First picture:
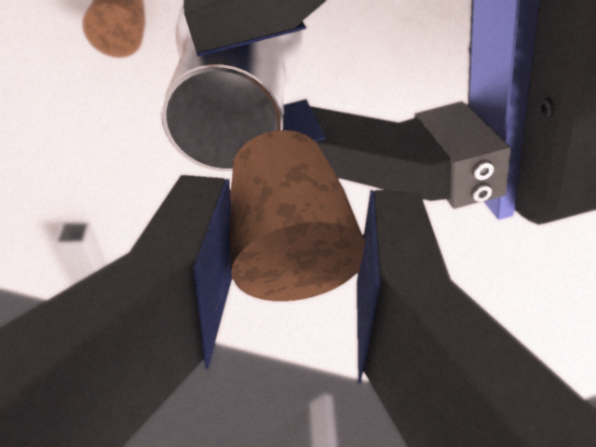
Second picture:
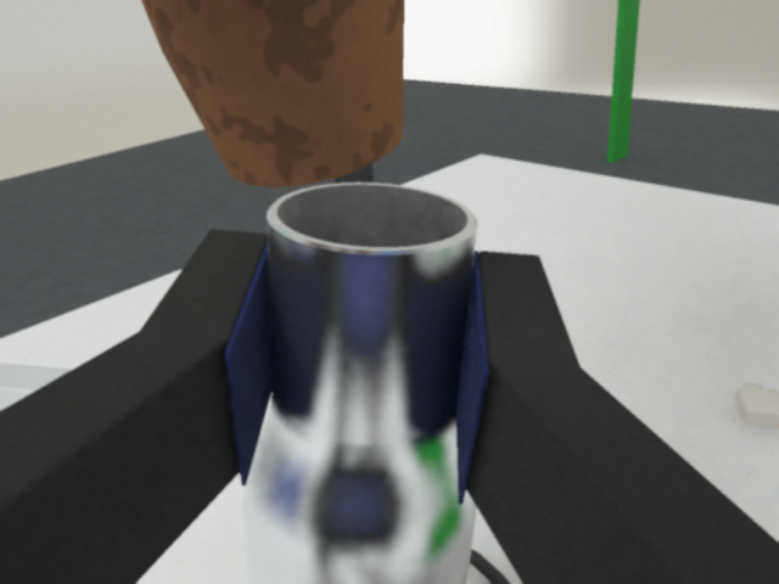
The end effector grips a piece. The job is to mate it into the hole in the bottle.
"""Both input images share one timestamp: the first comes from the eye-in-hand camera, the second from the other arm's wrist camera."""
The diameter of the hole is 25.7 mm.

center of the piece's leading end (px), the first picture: (277, 164)
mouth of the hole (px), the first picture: (222, 123)
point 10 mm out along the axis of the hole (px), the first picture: (216, 146)
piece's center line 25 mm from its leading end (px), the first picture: (298, 257)
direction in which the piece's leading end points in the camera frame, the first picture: [-0.19, -0.78, 0.60]
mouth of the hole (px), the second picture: (373, 212)
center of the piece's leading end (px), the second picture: (315, 146)
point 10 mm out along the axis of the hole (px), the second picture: (376, 138)
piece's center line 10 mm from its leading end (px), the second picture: (292, 56)
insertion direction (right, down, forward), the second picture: [-0.05, 0.90, 0.43]
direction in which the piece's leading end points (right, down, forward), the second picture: [0.17, 0.82, 0.55]
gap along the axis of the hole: 11.4 mm
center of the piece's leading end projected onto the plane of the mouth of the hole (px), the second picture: (314, 242)
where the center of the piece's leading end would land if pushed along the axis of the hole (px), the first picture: (279, 137)
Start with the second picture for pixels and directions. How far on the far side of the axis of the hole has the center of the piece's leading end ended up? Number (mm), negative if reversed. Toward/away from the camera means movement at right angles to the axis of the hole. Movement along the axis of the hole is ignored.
-11.7
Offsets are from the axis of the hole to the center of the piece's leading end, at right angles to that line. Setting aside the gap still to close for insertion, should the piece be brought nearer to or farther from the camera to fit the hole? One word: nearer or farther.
farther
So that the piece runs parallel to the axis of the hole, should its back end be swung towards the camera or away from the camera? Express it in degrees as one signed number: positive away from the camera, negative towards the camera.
+8
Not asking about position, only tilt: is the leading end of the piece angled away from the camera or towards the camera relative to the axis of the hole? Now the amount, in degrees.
away, 8 deg
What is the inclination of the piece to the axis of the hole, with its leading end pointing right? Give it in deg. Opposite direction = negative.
+13
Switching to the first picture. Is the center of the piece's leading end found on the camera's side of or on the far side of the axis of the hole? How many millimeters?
far side, 1.4 mm
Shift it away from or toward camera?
Toward
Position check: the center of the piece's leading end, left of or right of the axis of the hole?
right
